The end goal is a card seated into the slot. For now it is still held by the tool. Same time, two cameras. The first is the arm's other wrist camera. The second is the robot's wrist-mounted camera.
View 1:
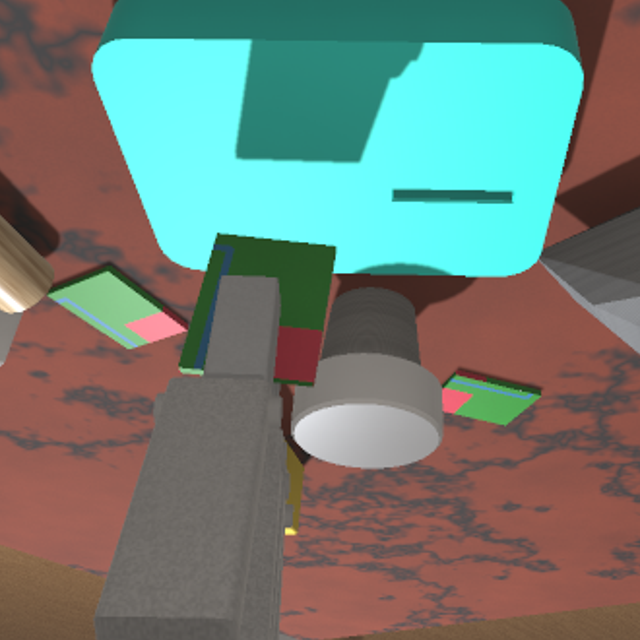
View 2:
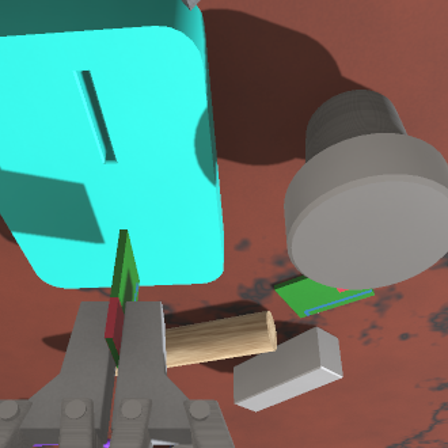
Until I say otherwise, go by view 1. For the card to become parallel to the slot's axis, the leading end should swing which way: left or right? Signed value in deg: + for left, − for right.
3
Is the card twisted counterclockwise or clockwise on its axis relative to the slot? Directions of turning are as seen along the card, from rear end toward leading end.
Clockwise
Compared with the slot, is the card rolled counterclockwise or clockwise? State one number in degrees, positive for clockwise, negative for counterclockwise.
4
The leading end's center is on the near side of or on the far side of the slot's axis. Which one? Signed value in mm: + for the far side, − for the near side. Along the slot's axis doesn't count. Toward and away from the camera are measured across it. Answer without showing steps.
4
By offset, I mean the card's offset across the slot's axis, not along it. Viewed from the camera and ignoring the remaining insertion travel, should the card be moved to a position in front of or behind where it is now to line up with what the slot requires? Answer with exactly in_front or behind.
in_front
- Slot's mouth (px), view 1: [453, 196]
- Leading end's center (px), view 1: [277, 242]
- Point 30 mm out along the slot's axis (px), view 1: [456, 314]
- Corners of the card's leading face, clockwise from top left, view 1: [217, 232], [336, 245], [336, 252], [218, 239]
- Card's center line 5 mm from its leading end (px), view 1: [272, 261]
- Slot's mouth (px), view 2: [97, 121]
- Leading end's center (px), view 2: [130, 256]
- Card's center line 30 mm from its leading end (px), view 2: [118, 352]
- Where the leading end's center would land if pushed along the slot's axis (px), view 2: [134, 224]
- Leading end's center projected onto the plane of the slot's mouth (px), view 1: [283, 198]
